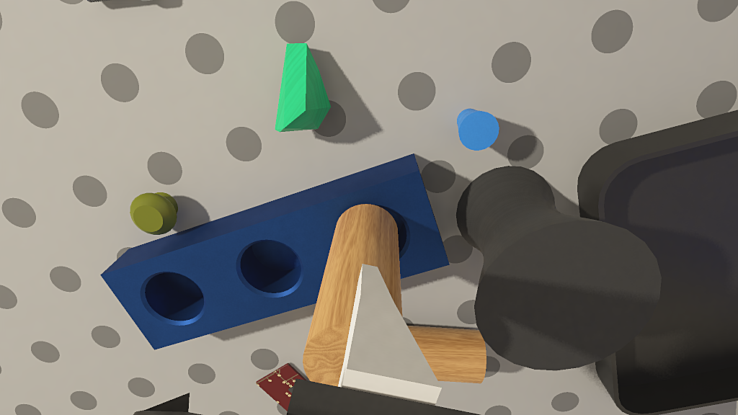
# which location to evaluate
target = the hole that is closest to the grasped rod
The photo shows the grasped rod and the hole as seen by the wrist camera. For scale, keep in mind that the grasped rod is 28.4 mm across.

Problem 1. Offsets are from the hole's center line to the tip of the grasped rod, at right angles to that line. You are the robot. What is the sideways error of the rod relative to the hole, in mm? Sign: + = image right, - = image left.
-3.8 mm
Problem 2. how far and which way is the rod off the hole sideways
3.8 mm left
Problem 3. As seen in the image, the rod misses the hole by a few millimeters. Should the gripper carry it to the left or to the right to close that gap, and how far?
To the right, 3.8 mm
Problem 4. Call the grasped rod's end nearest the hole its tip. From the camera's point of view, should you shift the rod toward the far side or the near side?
The far side
